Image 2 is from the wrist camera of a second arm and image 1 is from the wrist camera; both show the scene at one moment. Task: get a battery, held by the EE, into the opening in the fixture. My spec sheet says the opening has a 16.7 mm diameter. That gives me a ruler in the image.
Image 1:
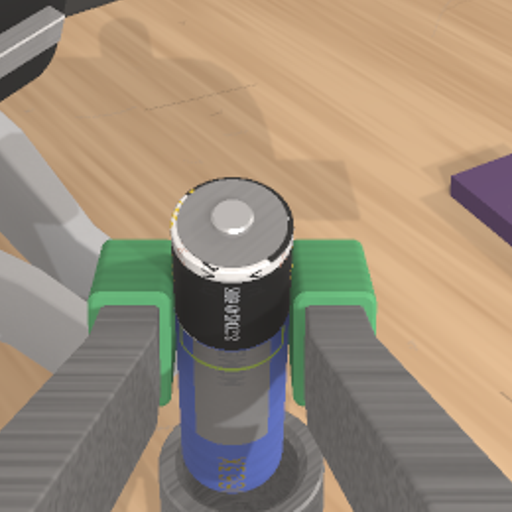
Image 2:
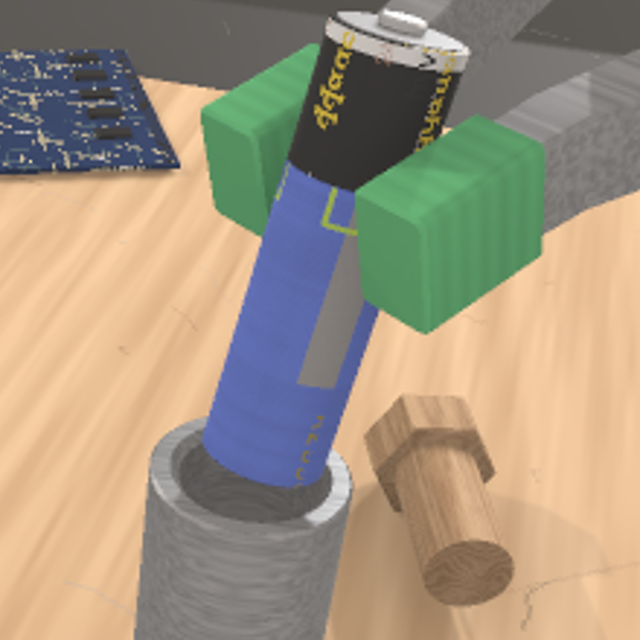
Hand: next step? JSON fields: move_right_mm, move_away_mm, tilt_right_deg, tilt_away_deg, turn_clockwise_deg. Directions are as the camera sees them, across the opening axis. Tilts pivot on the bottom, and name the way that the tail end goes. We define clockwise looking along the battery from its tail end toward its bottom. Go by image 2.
{"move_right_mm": -1.0, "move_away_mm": 0.8, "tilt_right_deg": -9, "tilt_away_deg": -10, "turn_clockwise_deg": 0}
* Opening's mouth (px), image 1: (241, 460)
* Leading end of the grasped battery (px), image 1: (232, 446)
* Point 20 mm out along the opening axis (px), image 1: (239, 355)
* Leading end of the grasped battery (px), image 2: (261, 456)
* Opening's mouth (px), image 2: (250, 470)
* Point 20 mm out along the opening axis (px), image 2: (271, 325)
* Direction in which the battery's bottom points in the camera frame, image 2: [-0.21, 0.88, 0.43]
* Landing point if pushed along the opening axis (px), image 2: (258, 475)
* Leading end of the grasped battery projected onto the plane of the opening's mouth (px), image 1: (232, 461)

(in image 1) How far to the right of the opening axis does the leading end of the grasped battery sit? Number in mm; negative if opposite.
-1.2

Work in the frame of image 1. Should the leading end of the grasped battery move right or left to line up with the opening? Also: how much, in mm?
1.2 mm right
